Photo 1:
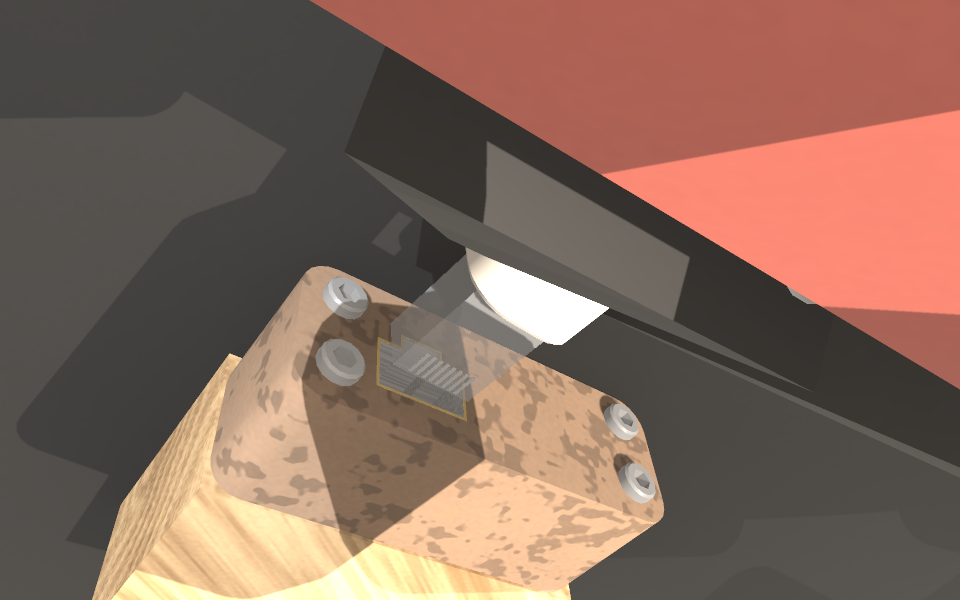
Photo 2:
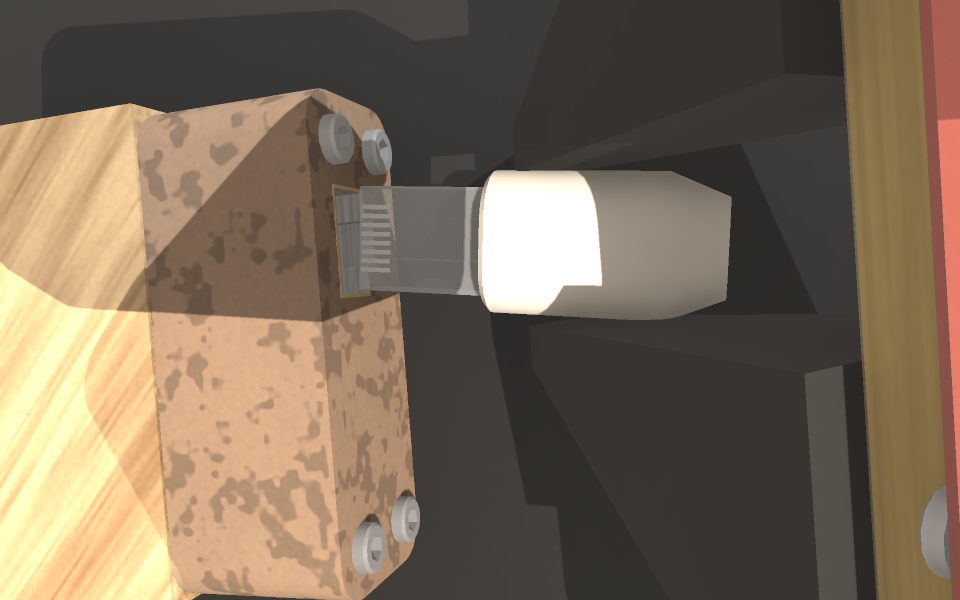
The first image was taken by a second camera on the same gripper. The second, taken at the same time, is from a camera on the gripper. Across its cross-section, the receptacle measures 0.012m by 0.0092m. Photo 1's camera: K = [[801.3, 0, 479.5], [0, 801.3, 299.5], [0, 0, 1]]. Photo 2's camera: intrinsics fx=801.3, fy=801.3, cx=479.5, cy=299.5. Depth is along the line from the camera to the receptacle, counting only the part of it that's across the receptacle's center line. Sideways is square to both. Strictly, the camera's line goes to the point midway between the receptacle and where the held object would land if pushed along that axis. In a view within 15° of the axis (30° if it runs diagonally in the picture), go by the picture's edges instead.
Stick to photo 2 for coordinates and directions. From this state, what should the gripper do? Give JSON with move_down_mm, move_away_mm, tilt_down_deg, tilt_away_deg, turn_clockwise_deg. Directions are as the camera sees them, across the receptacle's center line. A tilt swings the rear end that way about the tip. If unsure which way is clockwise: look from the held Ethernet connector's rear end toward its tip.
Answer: {"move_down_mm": 0.3, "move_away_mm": -0.9, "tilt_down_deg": -7, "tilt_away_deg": 0, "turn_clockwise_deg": 2}
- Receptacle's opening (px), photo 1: (422, 379)
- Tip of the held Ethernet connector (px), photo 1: (428, 363)
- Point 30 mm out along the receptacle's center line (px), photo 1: (583, 210)
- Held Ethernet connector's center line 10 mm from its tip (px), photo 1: (484, 316)
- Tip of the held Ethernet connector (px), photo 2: (369, 237)
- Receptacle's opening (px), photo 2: (352, 242)
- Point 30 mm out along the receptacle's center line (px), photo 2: (611, 216)
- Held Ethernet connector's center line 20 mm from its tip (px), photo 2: (538, 242)
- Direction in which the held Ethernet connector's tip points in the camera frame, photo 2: [-0.96, -0.05, 0.28]
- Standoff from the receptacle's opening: 1.9 mm
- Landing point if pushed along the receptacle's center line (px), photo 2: (355, 239)
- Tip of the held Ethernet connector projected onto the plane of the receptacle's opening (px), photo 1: (419, 372)
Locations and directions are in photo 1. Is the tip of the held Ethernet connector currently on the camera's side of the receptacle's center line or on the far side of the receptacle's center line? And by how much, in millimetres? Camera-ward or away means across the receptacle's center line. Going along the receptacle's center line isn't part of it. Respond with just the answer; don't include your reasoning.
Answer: 0.5 mm to the far side
